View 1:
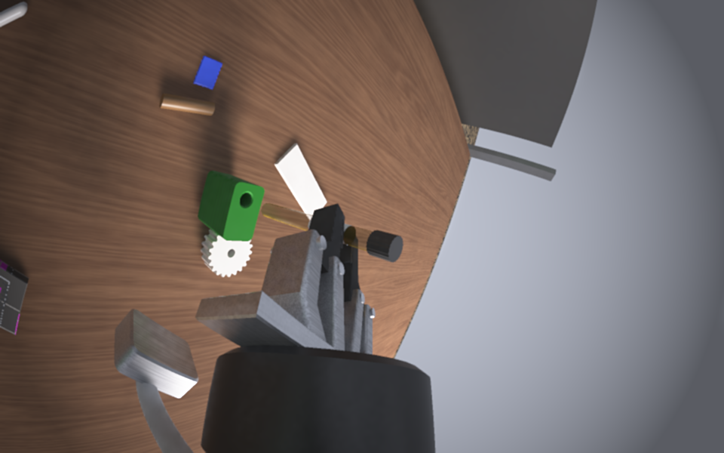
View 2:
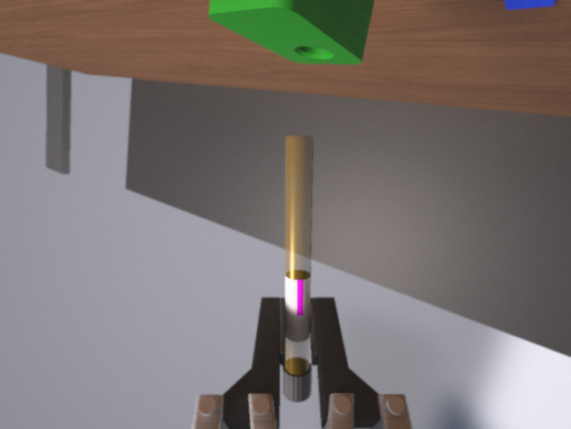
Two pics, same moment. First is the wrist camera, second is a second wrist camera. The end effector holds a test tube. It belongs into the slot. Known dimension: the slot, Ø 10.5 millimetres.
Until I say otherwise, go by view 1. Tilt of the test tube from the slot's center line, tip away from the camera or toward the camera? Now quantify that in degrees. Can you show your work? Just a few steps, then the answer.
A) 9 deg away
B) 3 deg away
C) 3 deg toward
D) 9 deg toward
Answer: Tip at (266, 209)
50 mm back along its center line: (317, 225)
If it were straight, that would be at (323, 236)
The difference has a component of 8.5 px toward the camera
At about 1.14 px/mm, that's 8.5 / 1.14 = 7.5 mm
Its rear end leans asin(7.5 / 50) = 9° that way, so its tip points away from the camera
So: A
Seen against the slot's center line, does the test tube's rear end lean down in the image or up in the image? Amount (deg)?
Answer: up, 4 deg
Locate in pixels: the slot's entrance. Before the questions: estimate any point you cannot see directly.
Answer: (246, 199)
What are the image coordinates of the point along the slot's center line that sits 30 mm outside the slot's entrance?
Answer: (271, 212)
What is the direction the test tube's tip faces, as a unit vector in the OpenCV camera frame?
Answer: [-0.78, -0.21, 0.60]
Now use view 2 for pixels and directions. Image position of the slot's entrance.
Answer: (313, 53)
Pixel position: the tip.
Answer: (299, 135)
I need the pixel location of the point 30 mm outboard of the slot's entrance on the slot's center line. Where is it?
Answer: (296, 152)
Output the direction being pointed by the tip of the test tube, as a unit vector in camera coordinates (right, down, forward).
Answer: [0.00, -0.97, -0.24]
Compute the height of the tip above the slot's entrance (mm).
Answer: 24.7 mm
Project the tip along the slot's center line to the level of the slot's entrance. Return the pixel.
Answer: (313, 53)
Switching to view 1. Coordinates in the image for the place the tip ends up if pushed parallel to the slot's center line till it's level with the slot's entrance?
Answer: (246, 199)
